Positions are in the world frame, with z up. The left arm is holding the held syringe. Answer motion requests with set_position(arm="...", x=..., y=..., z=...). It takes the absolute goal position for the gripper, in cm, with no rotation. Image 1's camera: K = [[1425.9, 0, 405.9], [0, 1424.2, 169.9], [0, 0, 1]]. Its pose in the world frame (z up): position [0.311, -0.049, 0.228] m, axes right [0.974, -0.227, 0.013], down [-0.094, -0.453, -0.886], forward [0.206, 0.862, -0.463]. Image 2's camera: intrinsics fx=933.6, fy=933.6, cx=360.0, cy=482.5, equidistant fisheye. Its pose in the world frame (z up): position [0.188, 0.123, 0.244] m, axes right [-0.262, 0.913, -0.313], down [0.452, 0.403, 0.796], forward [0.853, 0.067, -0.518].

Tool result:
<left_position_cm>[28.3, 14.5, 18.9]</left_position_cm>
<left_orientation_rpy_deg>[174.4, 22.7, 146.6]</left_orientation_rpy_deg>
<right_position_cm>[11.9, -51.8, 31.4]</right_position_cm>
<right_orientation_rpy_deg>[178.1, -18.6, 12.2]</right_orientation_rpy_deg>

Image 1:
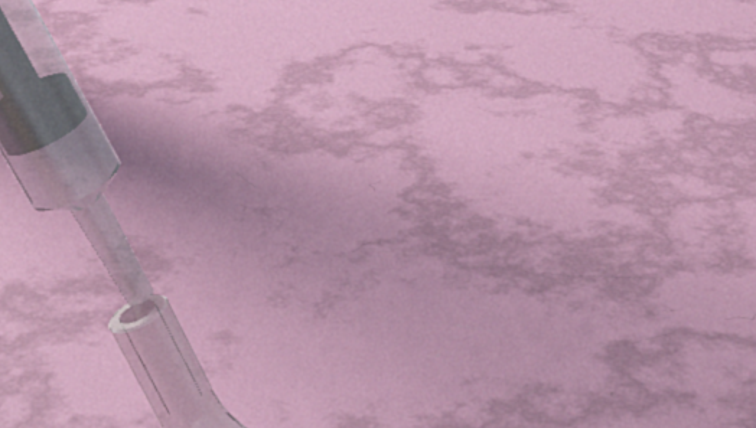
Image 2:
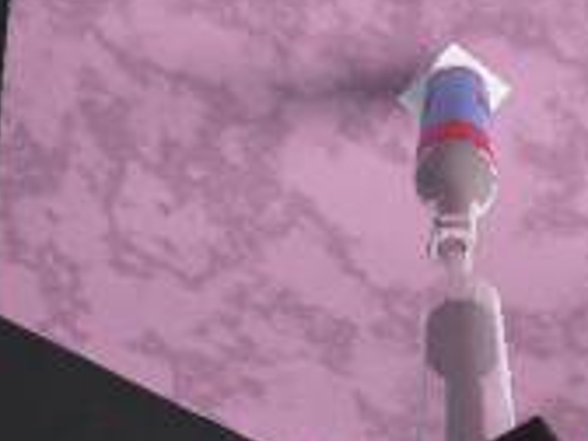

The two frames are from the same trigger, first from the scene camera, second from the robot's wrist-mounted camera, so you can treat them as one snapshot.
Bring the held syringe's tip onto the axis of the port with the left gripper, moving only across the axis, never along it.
set_position(arm="left", x=28.2, y=14.3, z=18.9)

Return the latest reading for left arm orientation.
[174.4, 22.7, 146.6]

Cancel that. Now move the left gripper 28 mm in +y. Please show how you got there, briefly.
Now at [28.3, 14.5, 18.9]
Move by [0.0, 2.8, 0.0]
x: 28.3 + 0.0 = 28.3
y: 14.5 + 2.8 = 17.3
z: 18.9 + 0.0 = 18.9
So: set_position(arm="left", x=28.3, y=17.3, z=18.9)
